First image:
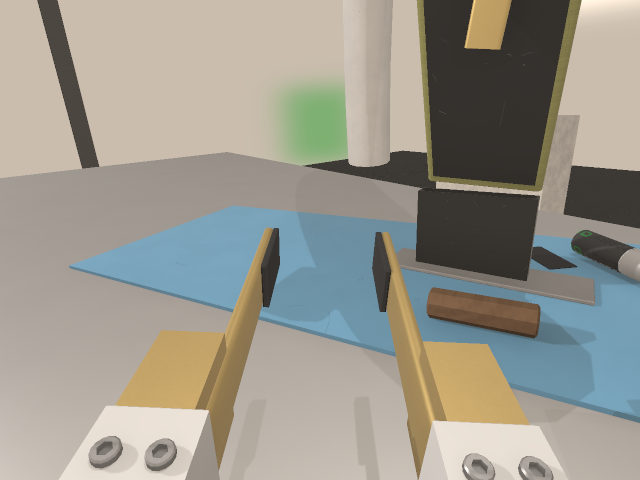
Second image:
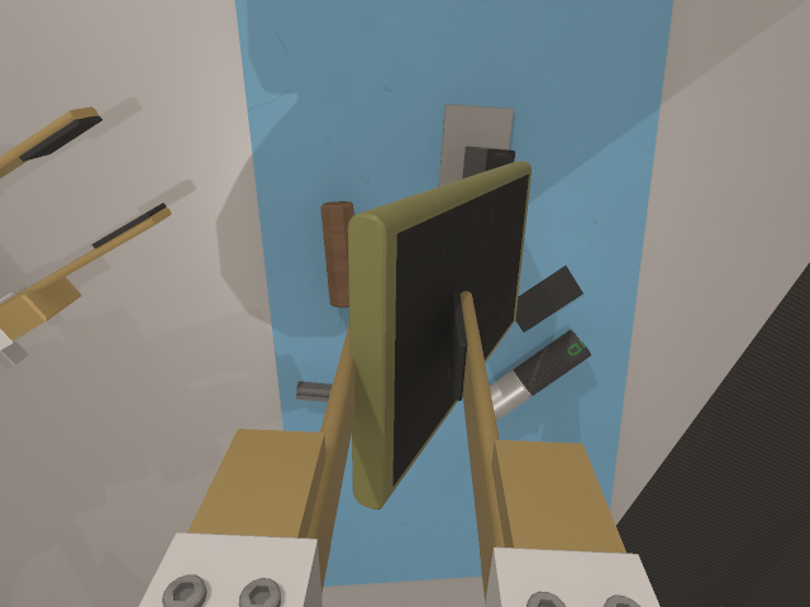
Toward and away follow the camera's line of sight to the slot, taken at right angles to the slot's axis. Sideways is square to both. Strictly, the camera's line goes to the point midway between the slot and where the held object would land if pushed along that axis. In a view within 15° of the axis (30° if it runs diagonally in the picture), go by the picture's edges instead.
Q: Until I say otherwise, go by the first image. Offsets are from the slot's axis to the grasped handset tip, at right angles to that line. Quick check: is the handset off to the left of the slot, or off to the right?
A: It's off to the right.
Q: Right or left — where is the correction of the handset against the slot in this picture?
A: Left
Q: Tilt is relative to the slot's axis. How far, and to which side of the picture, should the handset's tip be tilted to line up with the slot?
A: 2° to the left
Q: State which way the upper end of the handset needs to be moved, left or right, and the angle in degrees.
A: Right, 2 degrees
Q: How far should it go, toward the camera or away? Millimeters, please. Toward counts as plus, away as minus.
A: +8 mm
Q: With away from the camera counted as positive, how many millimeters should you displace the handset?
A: -8 mm
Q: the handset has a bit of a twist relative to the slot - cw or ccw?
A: ccw
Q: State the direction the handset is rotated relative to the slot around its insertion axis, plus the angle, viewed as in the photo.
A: counterclockwise, 2°
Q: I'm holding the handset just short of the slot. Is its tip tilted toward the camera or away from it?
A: Away from the camera.
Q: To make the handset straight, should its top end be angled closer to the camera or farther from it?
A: It should be angled farther from the camera.
